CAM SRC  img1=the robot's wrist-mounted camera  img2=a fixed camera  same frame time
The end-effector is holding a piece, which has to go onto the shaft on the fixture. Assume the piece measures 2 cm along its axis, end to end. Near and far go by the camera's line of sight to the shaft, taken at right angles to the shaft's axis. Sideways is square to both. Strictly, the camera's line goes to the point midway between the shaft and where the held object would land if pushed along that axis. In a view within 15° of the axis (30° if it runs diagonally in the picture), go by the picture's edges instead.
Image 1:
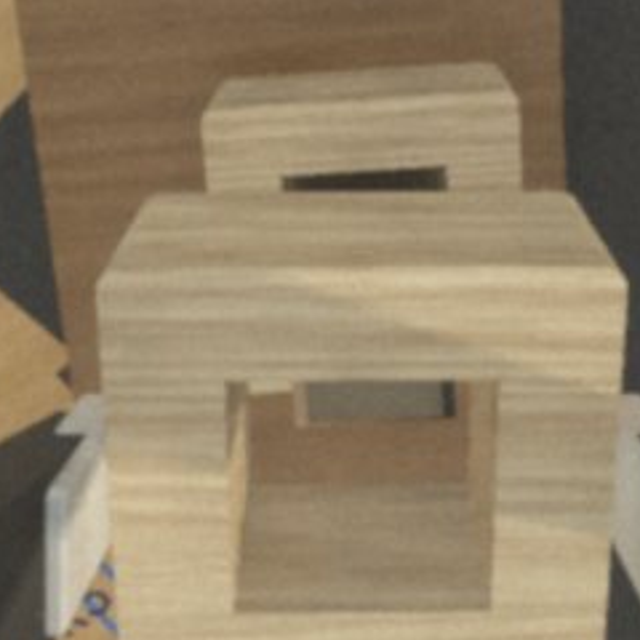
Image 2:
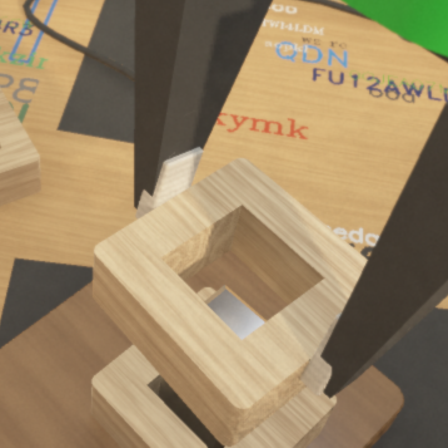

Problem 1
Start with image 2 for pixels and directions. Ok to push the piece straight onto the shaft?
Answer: Not yet. Twist the piece 4 deg counterclockwise, as seen from its tail end. Then push it straight on.

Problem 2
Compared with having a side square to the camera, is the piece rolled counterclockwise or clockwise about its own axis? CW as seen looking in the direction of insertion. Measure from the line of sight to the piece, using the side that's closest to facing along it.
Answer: Clockwise
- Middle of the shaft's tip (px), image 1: [370, 358]
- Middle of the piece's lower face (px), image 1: [360, 388]
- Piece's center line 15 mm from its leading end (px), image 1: [361, 466]
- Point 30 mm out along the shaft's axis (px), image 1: [373, 519]
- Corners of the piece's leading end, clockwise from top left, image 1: [140, 192], [578, 190], [558, 564], [160, 568]
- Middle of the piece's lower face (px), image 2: [229, 311]
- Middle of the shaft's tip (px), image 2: [228, 330]
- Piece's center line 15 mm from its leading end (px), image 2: [238, 279]
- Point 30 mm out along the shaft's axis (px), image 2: [246, 265]
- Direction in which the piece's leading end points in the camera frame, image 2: [0.00, 0.68, 0.74]
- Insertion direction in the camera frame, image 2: [0.01, 0.68, 0.73]
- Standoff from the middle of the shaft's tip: 7.2 mm
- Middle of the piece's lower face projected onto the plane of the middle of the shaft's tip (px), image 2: [225, 326]
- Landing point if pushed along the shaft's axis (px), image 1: [360, 356]

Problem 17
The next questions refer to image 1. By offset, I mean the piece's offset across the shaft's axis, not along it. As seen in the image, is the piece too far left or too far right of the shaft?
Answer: Too far left

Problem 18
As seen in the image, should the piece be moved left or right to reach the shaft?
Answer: Right
